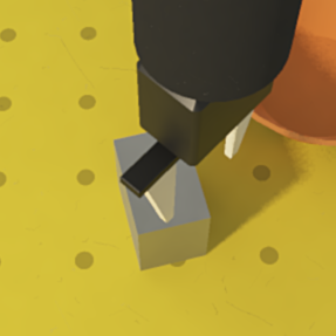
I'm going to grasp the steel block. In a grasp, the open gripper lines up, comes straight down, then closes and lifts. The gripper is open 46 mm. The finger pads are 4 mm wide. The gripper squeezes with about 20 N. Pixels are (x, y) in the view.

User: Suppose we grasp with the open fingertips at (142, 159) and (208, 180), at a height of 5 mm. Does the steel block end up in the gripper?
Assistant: No
